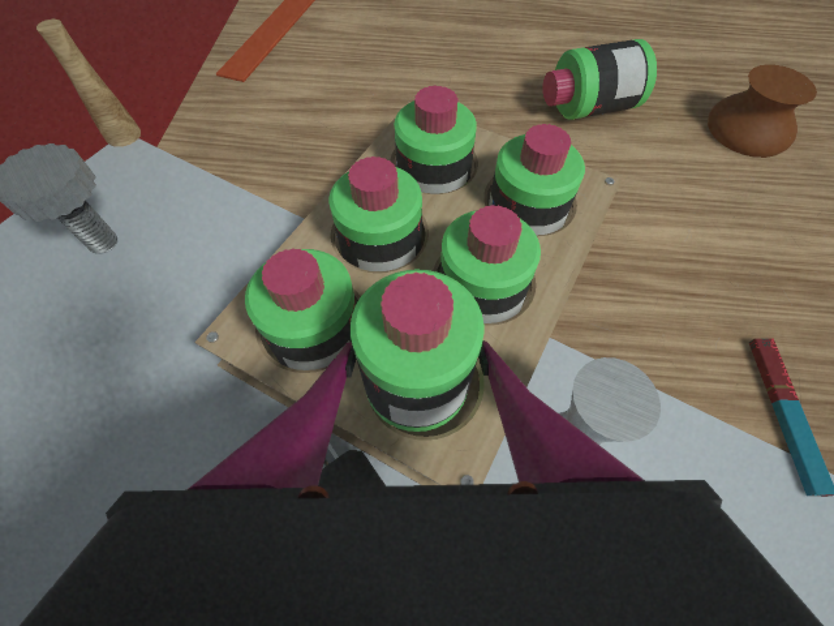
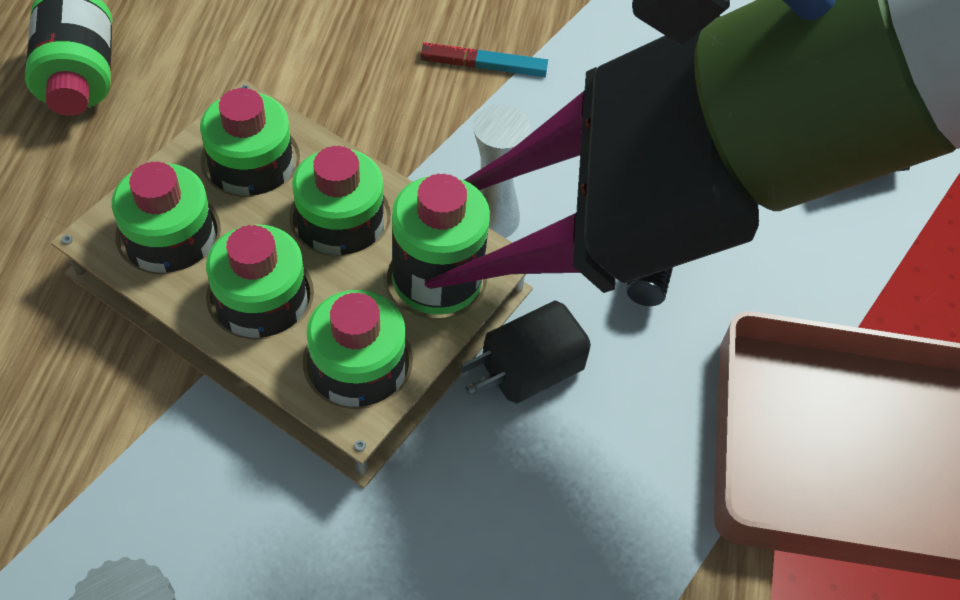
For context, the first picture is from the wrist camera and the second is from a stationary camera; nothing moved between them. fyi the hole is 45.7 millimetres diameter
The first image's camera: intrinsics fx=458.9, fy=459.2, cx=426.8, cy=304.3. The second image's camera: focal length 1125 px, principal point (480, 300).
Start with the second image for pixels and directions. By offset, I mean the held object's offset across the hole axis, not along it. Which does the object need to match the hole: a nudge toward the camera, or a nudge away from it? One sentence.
It needs a nudge away from the camera.
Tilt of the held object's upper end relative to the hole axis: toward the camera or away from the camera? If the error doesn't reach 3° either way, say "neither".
neither
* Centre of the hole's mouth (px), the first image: (425, 380)
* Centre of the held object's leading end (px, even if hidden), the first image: (417, 381)
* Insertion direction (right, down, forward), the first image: [-0.01, 0.50, 0.86]
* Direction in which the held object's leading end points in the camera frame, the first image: [-0.02, 0.50, 0.87]
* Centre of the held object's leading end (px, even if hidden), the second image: (437, 278)
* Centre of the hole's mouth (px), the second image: (435, 275)
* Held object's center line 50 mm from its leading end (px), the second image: (441, 213)
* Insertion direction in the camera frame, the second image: [-0.06, 0.54, 0.84]
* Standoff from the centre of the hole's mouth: 3 mm
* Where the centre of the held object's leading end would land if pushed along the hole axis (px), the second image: (436, 281)
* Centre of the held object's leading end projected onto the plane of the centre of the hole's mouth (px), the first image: (417, 383)
